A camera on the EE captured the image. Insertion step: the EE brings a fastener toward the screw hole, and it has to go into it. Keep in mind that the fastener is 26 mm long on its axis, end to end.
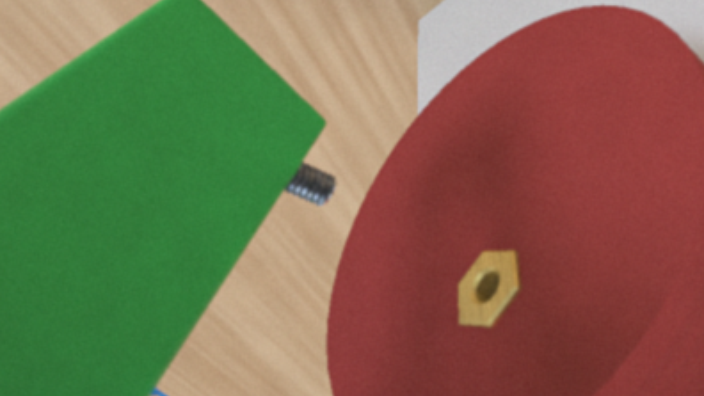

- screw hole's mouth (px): [485, 285]
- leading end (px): [327, 191]
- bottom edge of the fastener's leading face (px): [318, 206]
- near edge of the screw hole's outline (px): [494, 290]
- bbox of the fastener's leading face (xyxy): [316, 175, 337, 206]
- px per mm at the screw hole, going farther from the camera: 4.6
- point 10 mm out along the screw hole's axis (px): [430, 256]
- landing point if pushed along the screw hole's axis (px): [483, 275]

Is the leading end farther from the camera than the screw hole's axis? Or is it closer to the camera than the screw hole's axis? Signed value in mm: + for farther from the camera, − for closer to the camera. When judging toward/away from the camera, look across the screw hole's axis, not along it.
+1

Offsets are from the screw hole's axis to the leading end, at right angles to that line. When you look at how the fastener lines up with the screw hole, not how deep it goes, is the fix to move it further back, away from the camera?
No
